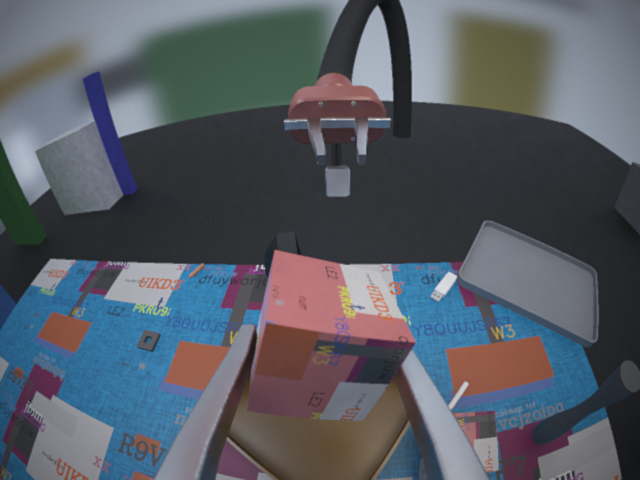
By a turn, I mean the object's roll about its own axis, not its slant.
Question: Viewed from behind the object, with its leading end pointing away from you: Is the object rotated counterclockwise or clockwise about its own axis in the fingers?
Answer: clockwise

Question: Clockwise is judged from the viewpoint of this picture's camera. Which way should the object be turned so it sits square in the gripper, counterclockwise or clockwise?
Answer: counterclockwise

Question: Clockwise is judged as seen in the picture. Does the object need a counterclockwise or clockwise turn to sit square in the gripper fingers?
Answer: counterclockwise

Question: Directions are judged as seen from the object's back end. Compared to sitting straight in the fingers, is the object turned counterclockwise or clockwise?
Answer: clockwise
